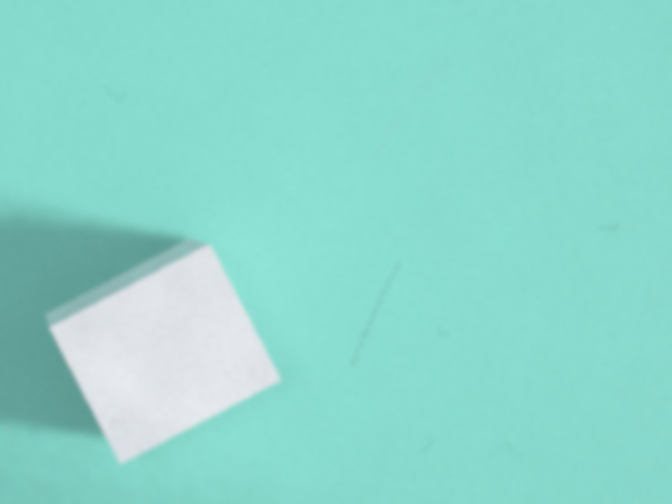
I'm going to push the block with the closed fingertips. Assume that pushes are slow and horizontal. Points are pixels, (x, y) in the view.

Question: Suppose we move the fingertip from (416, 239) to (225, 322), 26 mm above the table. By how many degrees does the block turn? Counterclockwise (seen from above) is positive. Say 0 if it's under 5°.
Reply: 0
